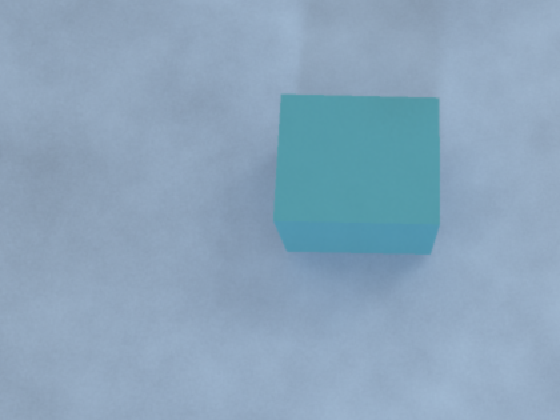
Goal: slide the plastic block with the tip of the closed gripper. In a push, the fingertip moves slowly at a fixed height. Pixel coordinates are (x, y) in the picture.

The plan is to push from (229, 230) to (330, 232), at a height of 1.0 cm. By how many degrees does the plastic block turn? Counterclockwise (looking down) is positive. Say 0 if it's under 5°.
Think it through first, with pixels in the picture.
In the picture, it goes mostly right.
The center of mass is at (359, 178). Projected to the push's height, it's at (359, 186).
The push's line passes below the center of mass.
Pushing right, below the center of mass, turns it counterclockwise.
Answer: 29
